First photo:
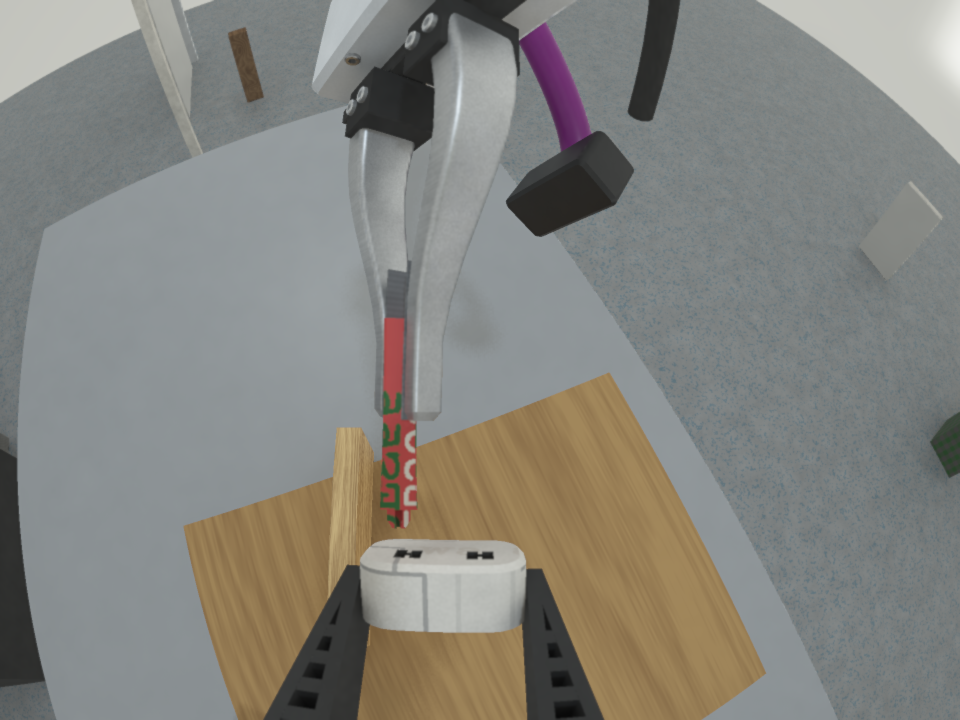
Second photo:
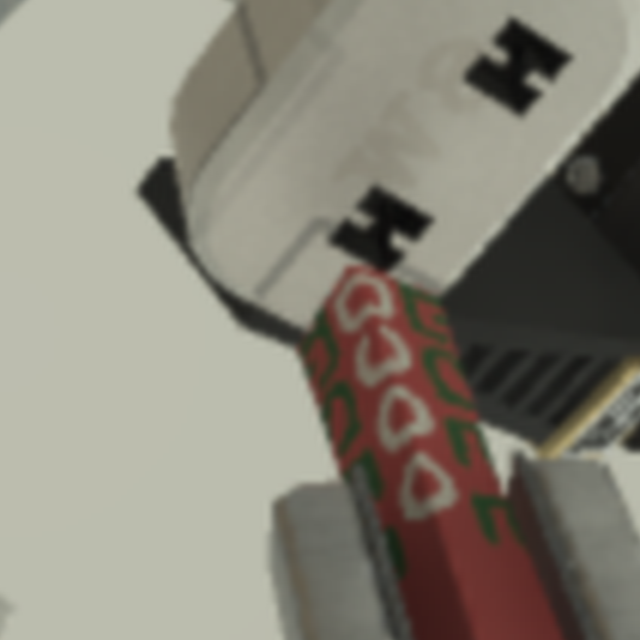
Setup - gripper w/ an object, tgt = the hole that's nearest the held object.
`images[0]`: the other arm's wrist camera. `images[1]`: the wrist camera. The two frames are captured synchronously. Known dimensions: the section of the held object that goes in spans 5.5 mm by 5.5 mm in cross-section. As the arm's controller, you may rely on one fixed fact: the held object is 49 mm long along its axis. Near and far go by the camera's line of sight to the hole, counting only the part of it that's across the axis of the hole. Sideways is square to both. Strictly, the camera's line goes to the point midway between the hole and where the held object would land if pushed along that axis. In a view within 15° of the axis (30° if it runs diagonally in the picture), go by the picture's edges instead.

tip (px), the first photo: [398, 526]
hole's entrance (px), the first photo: [408, 553]
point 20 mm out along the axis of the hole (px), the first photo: [406, 470]
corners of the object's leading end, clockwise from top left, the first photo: [392, 524], [405, 525], [405, 528], [392, 528]
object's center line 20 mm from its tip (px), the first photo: [399, 443]
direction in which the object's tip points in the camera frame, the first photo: [-0.02, 1.00, -0.10]
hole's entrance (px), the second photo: [381, 230]
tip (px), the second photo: [354, 286]
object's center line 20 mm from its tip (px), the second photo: [412, 460]
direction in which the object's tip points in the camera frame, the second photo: [-0.02, -0.58, 0.81]
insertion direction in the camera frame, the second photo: [-0.01, -0.59, 0.81]
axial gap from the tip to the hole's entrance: 6.1 mm
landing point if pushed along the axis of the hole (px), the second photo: [340, 240]
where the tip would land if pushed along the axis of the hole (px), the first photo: [399, 550]
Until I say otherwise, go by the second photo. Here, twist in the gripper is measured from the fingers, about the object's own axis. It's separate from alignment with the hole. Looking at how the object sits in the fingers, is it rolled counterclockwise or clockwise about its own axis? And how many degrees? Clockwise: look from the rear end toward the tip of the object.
28.5 degrees clockwise
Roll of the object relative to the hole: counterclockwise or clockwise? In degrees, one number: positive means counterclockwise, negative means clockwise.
8.0
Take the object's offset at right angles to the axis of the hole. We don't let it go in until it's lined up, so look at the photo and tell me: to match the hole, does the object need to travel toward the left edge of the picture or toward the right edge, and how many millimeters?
Toward the right edge, 3.2 mm
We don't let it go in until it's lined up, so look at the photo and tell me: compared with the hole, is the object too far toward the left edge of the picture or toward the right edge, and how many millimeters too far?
Toward the left edge, 3.2 mm
